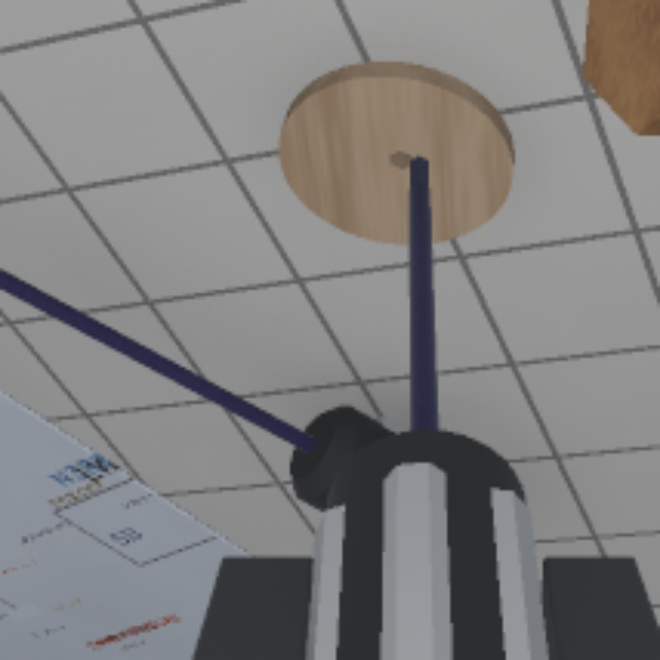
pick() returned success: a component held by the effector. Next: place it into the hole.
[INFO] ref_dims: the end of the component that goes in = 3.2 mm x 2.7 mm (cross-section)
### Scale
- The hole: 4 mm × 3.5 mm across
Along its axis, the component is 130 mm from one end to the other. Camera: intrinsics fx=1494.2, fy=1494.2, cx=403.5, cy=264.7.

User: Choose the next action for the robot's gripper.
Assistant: Swing the component's tail end 4° to the left and 22° further from the camera, pivoting on its tip. Shift the component 2.7 mm to the left and 3.6 mm further from the camera. Then push it straight in.
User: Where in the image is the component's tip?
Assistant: (418, 164)
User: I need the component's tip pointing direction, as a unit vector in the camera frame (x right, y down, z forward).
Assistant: [0.00, -0.47, 0.88]
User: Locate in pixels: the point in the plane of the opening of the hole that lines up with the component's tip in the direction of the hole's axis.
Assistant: (421, 146)
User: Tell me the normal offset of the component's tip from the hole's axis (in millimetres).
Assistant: 4.5 mm
